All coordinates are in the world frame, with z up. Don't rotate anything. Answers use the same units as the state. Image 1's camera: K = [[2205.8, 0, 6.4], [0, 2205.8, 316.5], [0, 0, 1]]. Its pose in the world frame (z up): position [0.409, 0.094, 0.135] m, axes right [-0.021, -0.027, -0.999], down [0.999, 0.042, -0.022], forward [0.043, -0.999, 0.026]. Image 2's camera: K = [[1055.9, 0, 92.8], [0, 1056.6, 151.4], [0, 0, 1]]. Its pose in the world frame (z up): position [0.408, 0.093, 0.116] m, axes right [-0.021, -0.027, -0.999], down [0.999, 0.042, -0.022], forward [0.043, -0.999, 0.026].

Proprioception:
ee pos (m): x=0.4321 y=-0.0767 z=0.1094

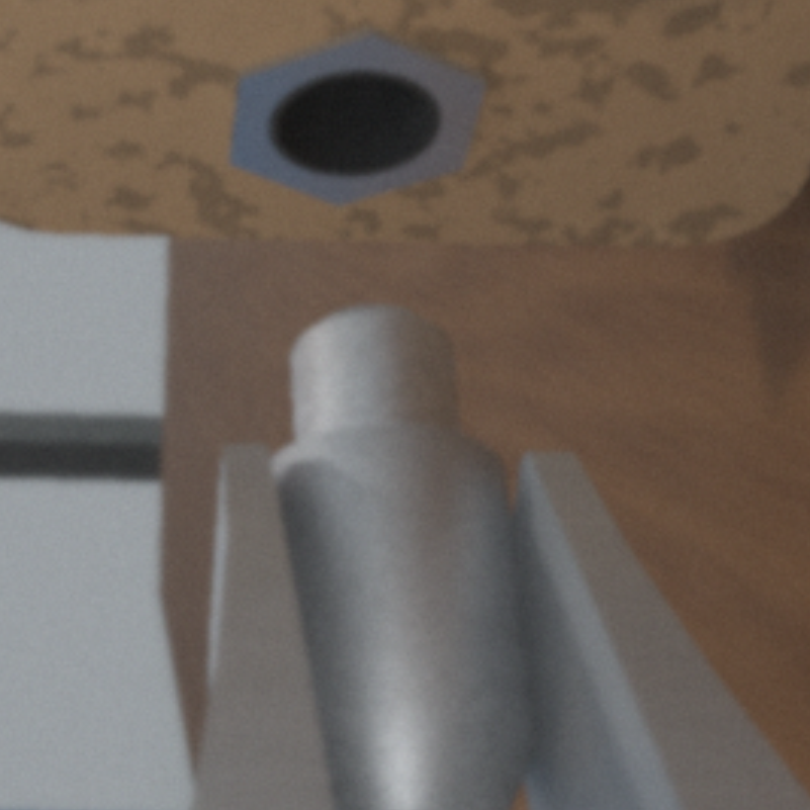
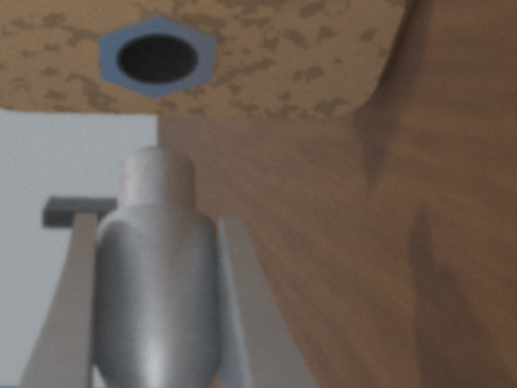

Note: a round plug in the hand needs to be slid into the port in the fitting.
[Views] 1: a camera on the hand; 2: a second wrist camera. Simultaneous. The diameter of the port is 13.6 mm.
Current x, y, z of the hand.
x=0.4321 y=-0.0767 z=0.1094
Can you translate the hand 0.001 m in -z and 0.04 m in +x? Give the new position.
x=0.4721 y=-0.0767 z=0.1084
